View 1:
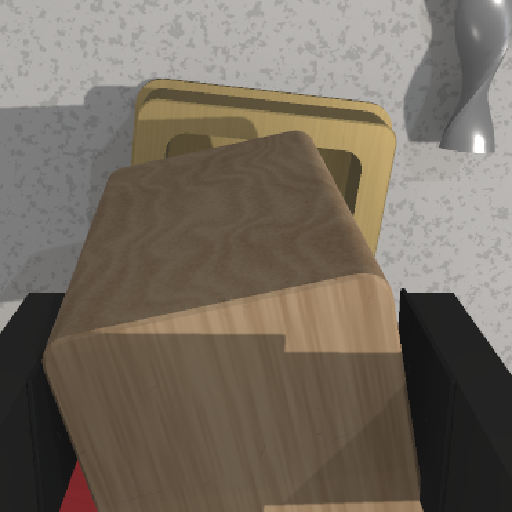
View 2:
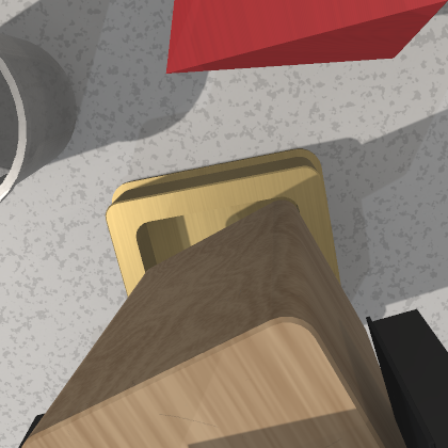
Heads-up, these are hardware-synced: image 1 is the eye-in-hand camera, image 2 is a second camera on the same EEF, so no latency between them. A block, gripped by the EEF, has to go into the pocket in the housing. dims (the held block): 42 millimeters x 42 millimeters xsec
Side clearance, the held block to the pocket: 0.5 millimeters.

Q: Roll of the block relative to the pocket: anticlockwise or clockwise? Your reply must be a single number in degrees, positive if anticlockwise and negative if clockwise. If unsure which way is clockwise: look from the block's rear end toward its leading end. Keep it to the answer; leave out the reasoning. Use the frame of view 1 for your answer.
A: 19

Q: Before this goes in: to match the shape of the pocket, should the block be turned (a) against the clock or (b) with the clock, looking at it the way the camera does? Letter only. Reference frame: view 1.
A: b

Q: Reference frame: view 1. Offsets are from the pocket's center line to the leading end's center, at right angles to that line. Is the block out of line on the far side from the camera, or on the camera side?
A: On the camera side, 3 mm.

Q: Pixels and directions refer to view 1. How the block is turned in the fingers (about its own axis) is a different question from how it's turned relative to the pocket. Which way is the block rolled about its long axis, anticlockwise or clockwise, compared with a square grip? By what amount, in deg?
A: Anticlockwise, 12°

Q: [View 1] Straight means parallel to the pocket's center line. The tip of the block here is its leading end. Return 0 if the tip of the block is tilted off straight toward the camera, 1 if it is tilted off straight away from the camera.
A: 0

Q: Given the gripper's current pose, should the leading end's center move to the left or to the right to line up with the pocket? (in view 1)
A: Right

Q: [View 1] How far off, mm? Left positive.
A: 6 mm

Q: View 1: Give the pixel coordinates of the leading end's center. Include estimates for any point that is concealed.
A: [228, 242]

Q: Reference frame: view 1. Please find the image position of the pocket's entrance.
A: [254, 234]

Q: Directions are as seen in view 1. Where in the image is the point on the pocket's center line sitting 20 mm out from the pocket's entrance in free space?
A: [258, 273]

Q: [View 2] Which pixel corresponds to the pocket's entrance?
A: [230, 285]

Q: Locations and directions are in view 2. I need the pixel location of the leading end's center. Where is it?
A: [254, 307]

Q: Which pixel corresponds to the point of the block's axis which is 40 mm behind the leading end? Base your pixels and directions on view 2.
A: [243, 418]

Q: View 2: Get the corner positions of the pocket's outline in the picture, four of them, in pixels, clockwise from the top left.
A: [132, 224], [296, 193], [323, 343], [170, 367]

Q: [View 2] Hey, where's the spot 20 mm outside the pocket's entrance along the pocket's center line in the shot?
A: [226, 324]

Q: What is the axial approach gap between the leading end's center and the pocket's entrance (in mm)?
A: 11 mm

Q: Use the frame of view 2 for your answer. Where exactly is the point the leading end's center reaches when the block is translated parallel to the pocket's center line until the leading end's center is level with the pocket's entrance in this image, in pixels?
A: [254, 288]

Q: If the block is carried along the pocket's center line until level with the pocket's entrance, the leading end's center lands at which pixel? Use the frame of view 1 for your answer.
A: [228, 223]

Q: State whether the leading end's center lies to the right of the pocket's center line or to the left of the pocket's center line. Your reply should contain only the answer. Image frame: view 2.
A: Right

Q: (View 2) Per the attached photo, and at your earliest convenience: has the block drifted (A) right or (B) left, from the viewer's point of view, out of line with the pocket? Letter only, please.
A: A
